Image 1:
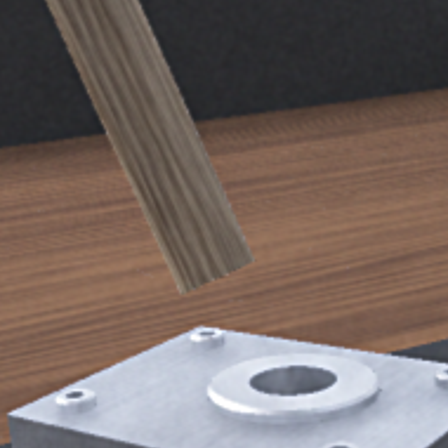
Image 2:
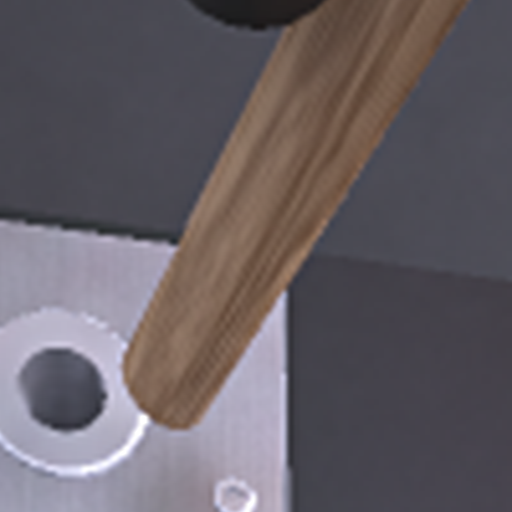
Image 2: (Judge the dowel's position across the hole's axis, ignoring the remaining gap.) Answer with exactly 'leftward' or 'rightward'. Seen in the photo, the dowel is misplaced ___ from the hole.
rightward
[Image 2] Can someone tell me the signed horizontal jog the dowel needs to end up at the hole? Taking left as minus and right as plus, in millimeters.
-11.4 mm
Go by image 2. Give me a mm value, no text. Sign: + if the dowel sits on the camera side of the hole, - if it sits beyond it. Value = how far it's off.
7.3
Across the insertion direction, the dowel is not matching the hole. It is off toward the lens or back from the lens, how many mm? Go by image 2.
Toward the lens, 7.3 mm.
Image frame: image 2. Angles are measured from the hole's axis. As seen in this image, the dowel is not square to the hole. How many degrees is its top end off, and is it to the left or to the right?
25 degrees, to the right
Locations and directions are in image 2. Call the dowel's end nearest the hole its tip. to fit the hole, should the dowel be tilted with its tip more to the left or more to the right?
right
